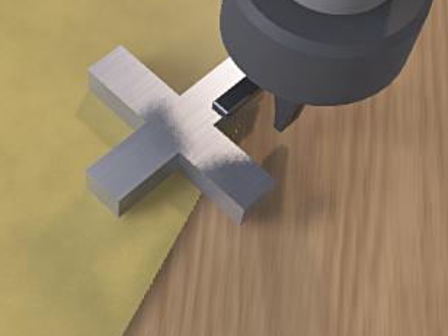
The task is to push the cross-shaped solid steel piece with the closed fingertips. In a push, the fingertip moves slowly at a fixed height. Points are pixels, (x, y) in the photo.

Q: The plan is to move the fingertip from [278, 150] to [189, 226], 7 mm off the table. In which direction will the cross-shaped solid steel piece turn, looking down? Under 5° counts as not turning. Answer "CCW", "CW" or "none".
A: CW
